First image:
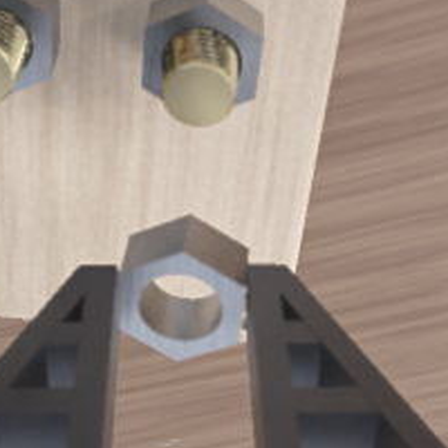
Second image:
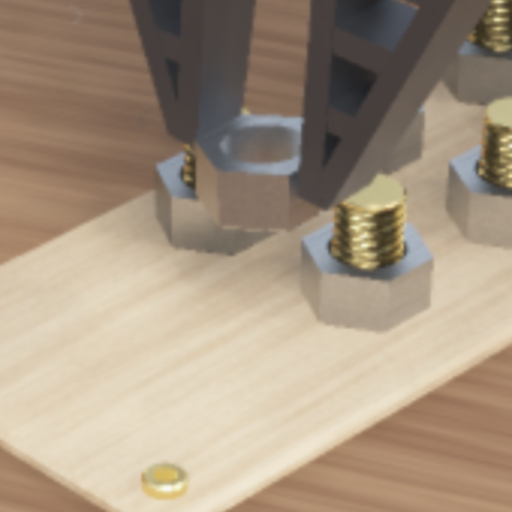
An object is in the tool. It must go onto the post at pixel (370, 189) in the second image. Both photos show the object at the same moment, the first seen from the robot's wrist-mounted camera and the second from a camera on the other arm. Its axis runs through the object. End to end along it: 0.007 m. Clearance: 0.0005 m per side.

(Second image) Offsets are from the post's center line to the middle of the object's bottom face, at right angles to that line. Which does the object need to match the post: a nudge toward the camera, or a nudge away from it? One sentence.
It needs a nudge away from the camera.
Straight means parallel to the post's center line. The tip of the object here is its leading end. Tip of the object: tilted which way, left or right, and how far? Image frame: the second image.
3° to the right
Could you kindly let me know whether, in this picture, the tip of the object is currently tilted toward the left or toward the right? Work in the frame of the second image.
The tip is tilted toward the right.
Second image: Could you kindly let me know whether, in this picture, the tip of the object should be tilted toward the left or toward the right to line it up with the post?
The tip should be tilted toward the left.
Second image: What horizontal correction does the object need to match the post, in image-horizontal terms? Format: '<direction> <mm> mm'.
right 11.1 mm
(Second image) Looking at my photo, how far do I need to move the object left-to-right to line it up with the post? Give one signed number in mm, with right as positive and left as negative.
+11.1 mm
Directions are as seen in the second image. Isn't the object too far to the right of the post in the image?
No
